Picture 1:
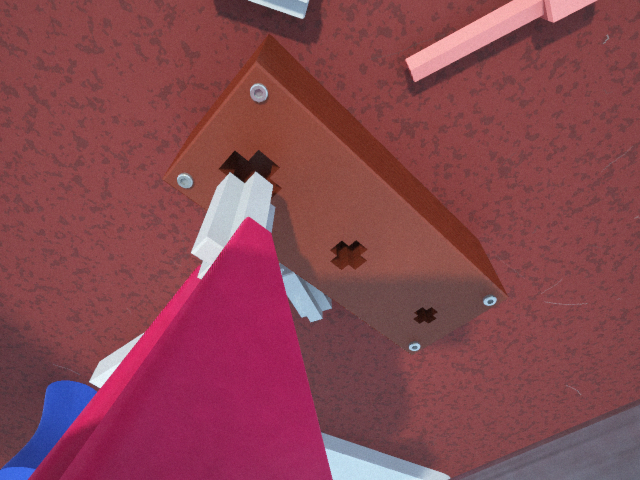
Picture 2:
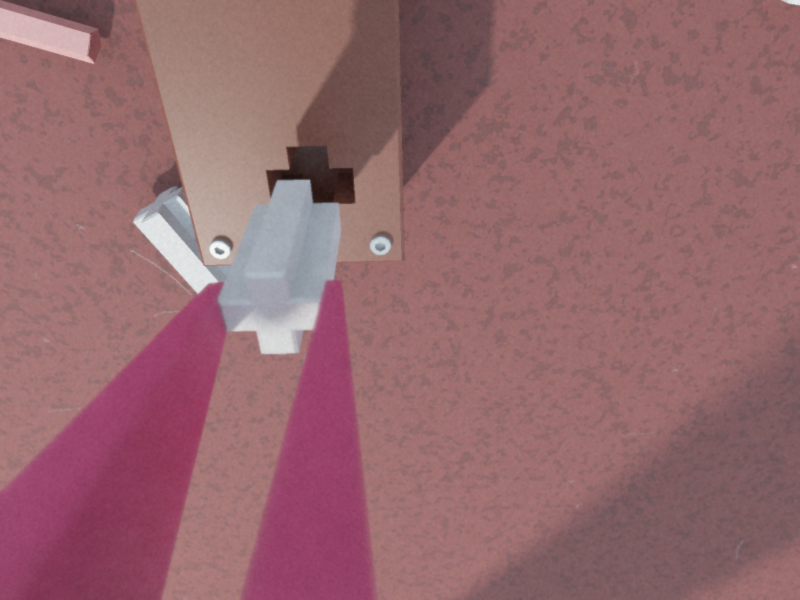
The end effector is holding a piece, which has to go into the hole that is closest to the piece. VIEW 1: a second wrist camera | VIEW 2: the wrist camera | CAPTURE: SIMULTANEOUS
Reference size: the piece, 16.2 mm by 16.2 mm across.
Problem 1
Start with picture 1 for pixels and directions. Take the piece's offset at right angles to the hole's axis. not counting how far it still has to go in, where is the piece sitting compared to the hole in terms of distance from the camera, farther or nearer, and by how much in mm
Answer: nearer, 1.0 mm

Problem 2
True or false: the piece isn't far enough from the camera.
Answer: True

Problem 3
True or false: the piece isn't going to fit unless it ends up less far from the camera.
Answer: False
